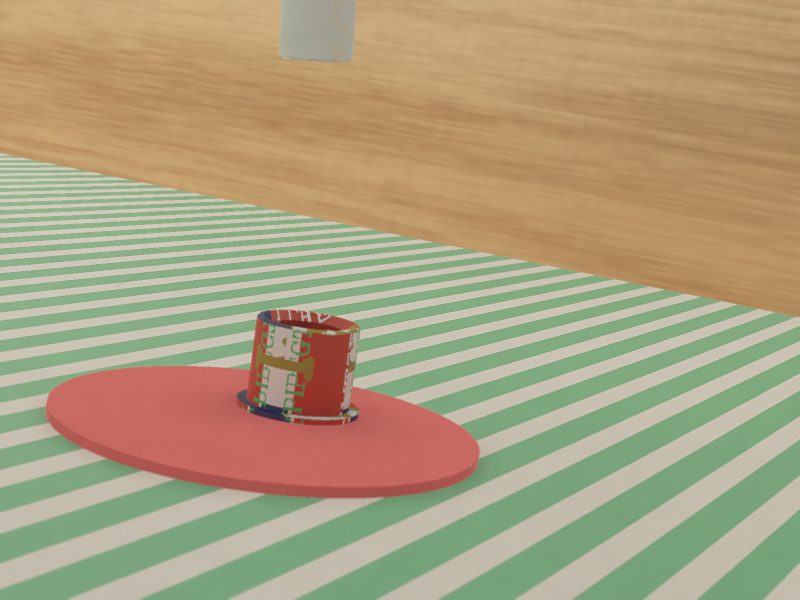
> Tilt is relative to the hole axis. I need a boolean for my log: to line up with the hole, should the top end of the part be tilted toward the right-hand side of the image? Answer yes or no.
yes

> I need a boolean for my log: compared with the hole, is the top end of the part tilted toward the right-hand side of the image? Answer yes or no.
no

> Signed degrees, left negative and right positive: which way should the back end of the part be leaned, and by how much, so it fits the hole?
+4.6°

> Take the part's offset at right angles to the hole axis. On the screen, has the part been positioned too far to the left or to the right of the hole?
It has been positioned too far to the left.

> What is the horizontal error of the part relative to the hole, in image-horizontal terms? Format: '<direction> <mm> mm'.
left 5.4 mm

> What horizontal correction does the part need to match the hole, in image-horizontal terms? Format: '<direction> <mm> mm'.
right 5.4 mm

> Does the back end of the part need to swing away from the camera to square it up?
Yes

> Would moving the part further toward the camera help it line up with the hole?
No

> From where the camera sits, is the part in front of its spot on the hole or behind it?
in front
